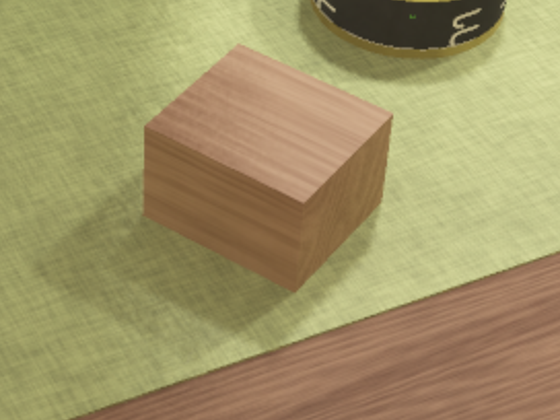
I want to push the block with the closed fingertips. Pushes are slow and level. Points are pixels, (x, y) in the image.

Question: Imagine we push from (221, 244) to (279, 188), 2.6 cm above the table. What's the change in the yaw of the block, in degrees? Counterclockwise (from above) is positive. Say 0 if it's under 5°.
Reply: 26
